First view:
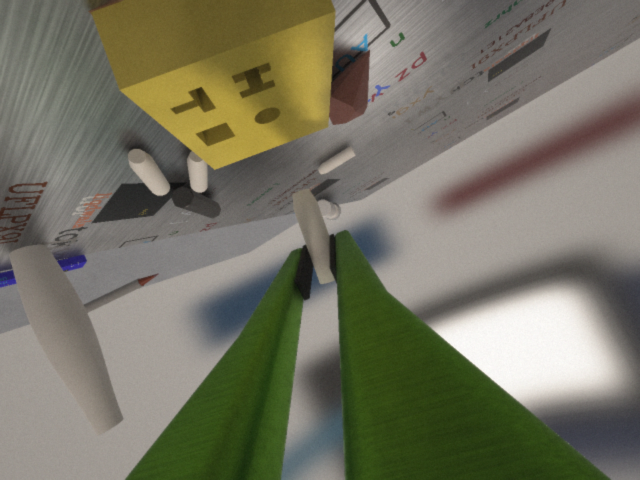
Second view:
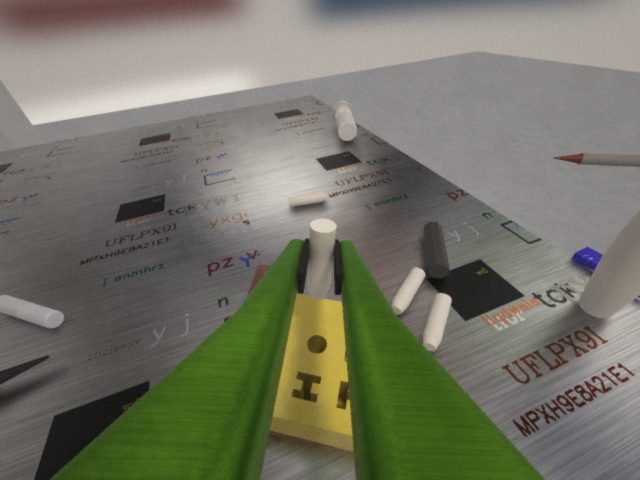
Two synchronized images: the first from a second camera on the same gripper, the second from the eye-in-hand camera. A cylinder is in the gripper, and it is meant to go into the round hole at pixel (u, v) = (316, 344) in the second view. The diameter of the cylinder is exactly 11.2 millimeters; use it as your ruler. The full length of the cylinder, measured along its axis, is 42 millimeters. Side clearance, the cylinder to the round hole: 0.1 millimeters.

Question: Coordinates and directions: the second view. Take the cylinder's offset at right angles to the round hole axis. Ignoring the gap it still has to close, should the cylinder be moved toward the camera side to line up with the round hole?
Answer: Yes
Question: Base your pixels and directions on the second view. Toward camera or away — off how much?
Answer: 9 mm away from the camera.
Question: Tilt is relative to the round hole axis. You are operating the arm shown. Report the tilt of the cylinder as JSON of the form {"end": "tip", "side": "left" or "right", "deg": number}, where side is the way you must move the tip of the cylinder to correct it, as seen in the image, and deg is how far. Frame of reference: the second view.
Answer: {"end": "tip", "side": "right", "deg": 3}
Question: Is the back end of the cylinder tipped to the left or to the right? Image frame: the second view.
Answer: right
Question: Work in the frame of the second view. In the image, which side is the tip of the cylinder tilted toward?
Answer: Left
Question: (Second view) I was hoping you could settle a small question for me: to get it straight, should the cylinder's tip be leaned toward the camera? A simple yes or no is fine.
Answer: No
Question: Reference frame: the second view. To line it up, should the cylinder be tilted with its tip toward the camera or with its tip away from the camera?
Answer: Tilt it 5° with its tip away from the camera.
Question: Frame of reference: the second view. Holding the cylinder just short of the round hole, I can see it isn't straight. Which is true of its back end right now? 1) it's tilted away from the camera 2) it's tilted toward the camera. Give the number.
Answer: 1
